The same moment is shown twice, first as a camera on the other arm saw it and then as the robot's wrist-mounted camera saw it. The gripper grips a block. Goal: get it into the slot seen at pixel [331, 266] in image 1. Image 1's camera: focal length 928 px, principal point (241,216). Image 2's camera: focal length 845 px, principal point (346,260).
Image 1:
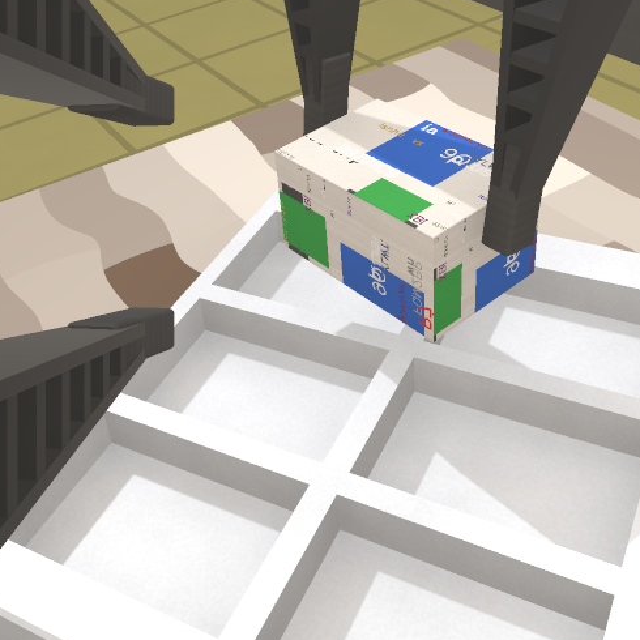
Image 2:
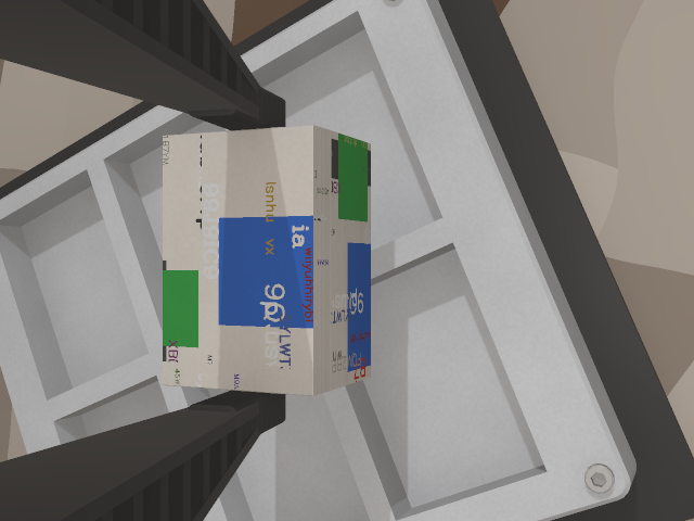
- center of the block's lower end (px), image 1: (404,258)
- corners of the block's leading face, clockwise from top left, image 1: (285,246), (380,191), (534,272), (433,342)
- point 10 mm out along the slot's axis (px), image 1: (328,235)
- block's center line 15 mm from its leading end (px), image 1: (403,206)
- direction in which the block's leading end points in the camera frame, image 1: [0.12, 0.81, 0.57]
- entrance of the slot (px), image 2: (331,147)
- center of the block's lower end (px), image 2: (301,260)
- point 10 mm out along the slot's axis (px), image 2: (312,141)
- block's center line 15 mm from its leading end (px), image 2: (267,260)
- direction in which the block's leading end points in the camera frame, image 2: [0.40, 0.00, 0.91]
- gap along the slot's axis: 16.4 mm
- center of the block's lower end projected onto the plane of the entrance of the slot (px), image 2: (332,261)
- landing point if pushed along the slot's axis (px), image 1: (405,311)
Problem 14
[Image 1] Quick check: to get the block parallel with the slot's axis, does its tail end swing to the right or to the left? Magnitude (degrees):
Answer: right, 0.1 deg
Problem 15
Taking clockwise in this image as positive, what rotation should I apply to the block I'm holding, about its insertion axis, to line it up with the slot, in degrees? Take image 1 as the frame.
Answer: -23.0°
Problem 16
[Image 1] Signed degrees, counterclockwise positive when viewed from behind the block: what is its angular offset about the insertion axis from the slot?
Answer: -23.0
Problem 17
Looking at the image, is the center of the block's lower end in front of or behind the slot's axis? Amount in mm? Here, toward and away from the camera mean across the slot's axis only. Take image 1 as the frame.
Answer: in front, 19.6 mm
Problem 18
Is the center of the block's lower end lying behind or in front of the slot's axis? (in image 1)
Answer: in front
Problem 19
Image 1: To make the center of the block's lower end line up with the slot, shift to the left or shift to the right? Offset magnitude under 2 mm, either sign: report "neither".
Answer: left
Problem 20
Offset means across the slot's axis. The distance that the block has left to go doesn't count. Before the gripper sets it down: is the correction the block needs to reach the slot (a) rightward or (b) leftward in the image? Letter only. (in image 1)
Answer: b
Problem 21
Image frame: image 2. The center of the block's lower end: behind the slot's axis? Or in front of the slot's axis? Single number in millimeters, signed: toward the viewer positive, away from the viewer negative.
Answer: 5.1
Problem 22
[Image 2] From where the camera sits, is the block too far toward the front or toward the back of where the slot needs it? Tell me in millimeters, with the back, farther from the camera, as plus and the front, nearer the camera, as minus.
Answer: -5.1 mm
